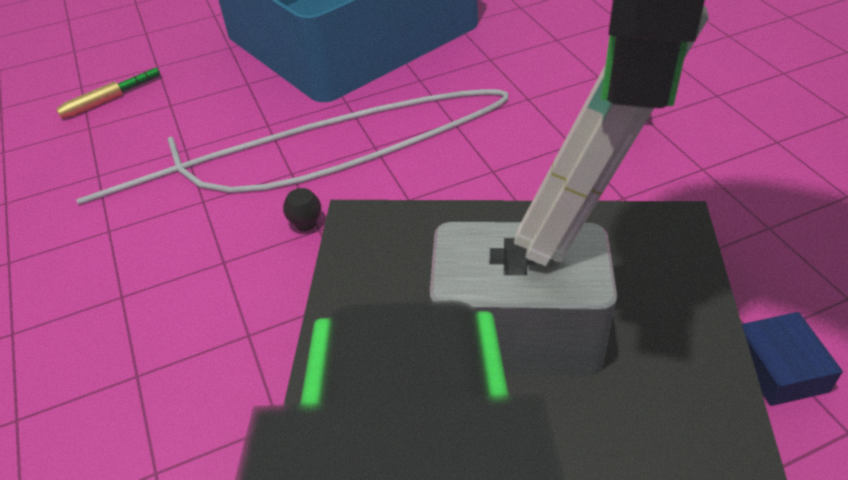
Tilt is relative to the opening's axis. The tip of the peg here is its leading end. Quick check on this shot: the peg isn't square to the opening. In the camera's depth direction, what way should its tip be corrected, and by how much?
Away from the camera, 8°

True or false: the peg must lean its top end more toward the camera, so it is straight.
True

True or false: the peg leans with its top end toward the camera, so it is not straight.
False

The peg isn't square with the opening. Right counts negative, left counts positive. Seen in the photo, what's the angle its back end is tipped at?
-20°

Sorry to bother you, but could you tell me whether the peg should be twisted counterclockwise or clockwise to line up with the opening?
Counterclockwise

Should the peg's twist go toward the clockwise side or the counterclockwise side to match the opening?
counterclockwise

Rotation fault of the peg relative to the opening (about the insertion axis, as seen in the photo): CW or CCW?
CW

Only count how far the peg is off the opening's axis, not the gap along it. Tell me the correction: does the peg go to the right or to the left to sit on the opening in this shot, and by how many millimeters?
To the left, 8.2 millimeters

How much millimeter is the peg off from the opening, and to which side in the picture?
8.2 mm to the right

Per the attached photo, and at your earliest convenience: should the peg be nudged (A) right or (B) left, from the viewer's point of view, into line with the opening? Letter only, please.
B
